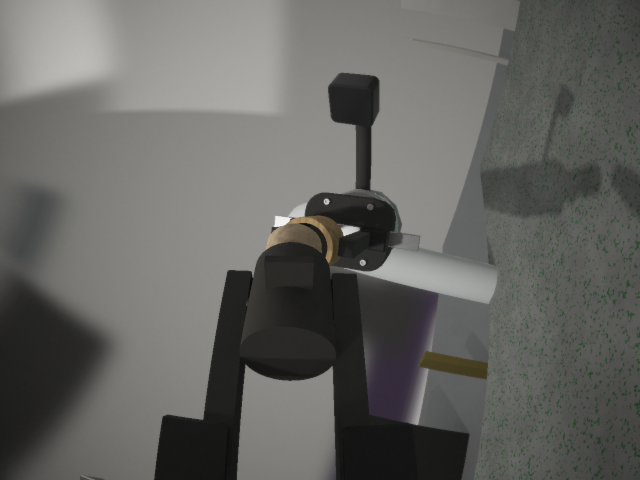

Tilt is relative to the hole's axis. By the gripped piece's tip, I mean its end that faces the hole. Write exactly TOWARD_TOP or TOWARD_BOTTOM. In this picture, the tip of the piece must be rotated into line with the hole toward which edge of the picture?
TOWARD_BOTTOM
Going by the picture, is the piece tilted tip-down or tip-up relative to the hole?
tip-up
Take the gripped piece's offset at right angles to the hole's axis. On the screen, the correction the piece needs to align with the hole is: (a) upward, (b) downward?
(b) downward
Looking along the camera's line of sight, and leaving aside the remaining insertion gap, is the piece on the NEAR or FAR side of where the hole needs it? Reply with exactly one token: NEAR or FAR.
NEAR
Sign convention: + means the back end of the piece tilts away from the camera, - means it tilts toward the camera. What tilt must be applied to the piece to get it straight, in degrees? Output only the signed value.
+8
